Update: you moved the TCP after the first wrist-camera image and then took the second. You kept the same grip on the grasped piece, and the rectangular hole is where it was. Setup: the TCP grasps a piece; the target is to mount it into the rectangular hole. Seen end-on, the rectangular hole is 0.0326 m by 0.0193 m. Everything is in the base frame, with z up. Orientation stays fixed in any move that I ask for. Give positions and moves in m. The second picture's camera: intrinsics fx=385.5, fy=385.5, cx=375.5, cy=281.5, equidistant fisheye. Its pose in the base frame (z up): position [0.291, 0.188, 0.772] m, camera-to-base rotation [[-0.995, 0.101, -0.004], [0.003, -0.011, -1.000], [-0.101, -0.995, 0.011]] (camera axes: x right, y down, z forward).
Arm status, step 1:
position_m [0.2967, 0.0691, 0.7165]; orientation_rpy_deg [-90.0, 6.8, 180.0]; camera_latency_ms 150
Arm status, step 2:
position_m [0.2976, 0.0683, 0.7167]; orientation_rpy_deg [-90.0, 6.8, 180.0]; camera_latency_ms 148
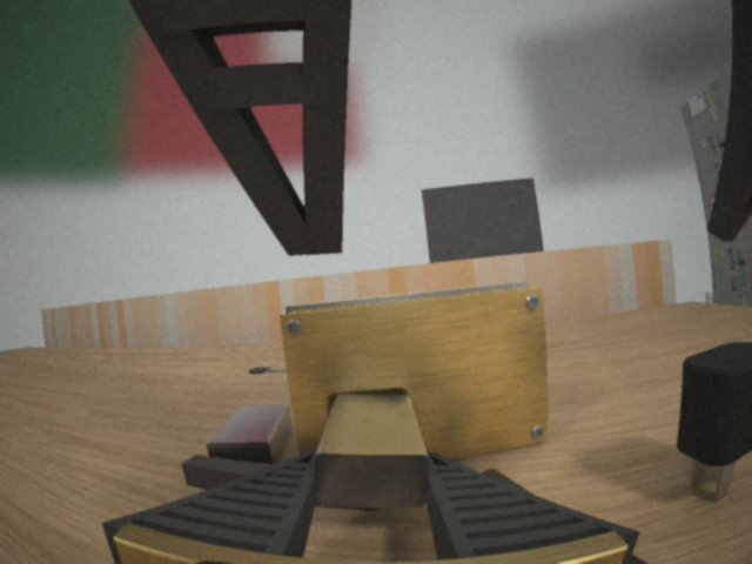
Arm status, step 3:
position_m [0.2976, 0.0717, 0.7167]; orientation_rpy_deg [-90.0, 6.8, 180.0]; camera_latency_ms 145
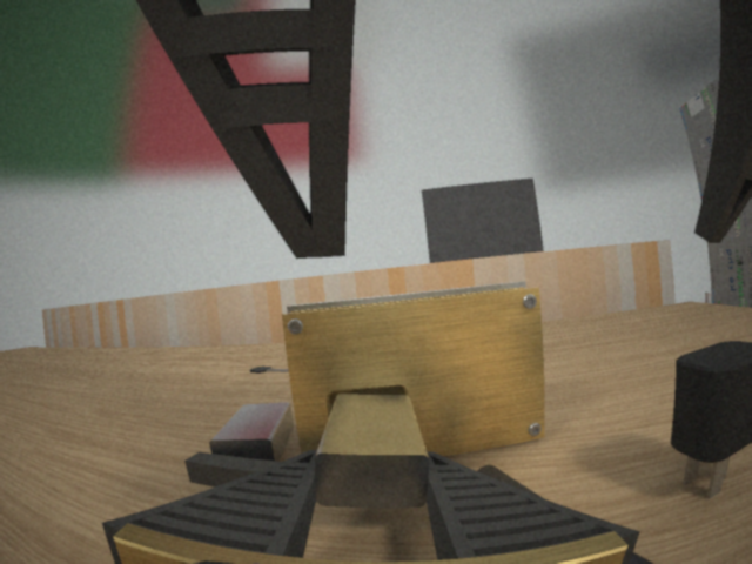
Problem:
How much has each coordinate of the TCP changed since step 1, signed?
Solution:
[0.0009, 0.0026, 0.0002]

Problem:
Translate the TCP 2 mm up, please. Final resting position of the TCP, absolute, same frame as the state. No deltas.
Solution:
[0.2976, 0.0717, 0.7187]
